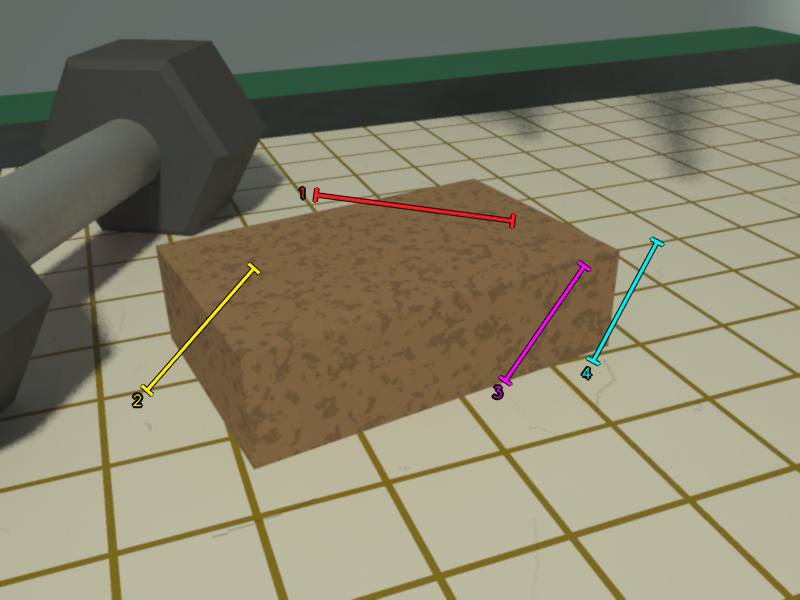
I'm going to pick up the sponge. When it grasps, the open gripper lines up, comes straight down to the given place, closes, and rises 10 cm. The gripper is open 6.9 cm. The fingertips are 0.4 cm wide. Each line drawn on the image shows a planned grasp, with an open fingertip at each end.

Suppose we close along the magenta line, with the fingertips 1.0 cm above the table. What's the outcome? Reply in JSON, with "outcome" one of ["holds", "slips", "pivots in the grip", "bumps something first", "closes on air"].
{"outcome": "slips"}
